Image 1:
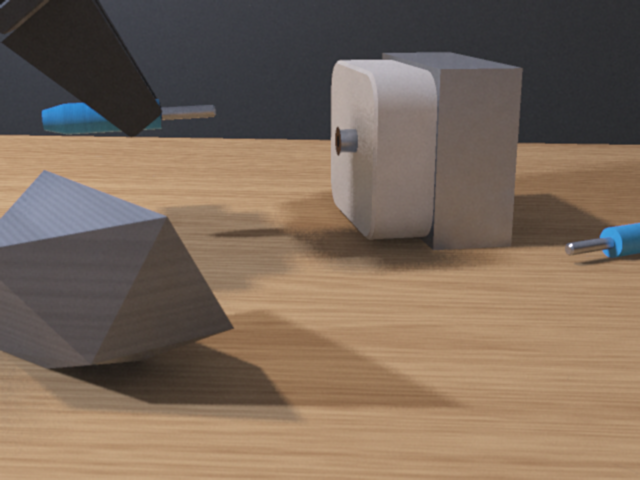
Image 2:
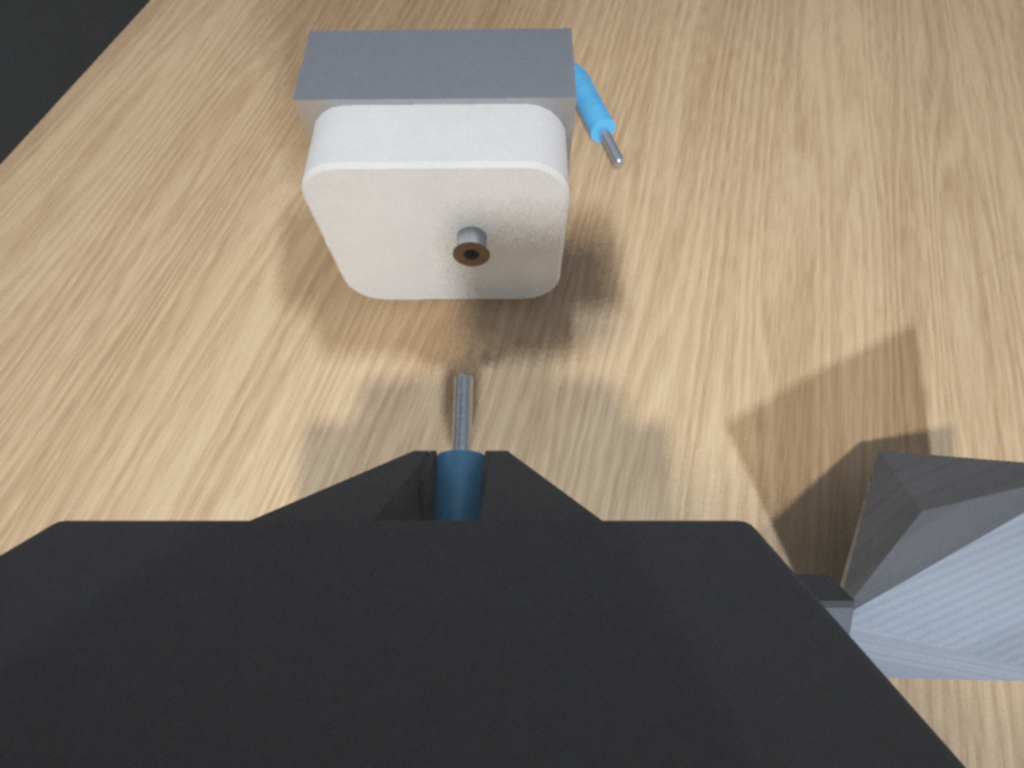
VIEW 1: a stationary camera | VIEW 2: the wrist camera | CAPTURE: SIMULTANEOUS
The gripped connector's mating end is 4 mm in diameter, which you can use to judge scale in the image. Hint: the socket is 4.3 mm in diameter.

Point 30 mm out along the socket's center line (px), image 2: (467, 352)
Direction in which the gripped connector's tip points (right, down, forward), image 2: [0.00, -0.92, 0.39]
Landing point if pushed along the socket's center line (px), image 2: (470, 225)
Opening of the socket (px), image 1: (338, 141)
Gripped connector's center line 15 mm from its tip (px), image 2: (461, 442)
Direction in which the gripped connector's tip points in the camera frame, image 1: [0.98, -0.08, 0.18]
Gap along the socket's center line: 42 mm
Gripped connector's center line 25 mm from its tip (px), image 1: (138, 115)
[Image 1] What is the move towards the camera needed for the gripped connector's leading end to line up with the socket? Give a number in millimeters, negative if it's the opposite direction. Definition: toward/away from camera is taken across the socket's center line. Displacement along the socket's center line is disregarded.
-2
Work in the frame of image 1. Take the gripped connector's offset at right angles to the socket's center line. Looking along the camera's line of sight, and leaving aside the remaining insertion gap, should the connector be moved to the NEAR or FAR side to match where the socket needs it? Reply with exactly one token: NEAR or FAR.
FAR
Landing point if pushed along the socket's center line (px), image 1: (338, 108)
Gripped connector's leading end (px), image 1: (214, 110)
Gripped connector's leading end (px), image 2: (464, 375)
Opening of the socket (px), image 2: (471, 254)
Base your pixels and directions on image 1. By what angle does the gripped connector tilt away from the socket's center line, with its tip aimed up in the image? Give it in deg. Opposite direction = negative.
2.0
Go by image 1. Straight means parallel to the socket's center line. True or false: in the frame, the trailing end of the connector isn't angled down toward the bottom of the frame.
False
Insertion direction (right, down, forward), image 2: [0.00, -0.90, 0.43]
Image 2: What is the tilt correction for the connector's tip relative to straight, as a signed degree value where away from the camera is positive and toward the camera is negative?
+2.0°
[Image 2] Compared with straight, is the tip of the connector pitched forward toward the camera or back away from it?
The tip is pitched forward toward the camera.
